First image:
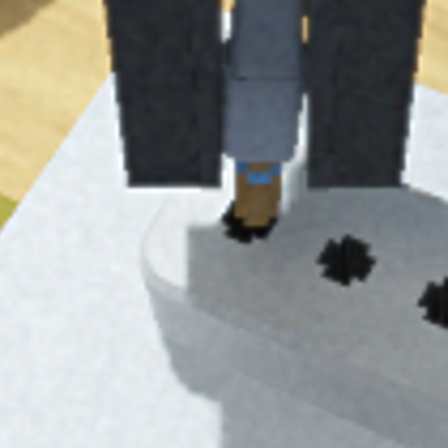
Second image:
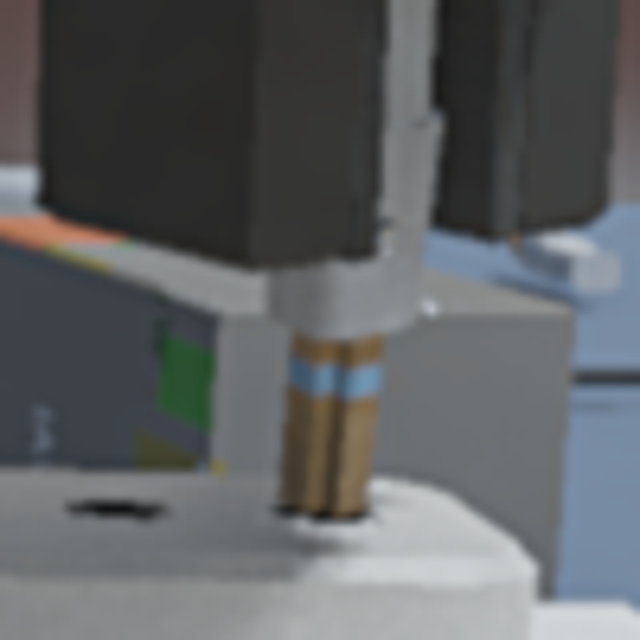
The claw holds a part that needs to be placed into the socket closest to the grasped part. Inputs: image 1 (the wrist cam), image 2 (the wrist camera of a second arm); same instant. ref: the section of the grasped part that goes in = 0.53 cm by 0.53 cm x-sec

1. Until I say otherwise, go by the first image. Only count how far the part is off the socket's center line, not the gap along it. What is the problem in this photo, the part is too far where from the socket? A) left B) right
B
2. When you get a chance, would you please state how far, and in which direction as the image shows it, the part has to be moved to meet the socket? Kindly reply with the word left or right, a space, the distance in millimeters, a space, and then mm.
left 1.1 mm
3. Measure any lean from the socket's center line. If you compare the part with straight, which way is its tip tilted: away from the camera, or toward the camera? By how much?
Toward the camera, 8 degrees
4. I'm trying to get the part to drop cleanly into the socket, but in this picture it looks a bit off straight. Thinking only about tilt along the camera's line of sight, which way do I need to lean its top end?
Toward the camera
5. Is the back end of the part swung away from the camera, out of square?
Yes
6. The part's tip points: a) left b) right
a
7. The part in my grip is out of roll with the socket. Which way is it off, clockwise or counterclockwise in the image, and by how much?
Counterclockwise, by 28°.
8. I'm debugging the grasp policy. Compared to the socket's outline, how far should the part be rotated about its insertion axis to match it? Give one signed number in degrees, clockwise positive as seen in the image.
28°
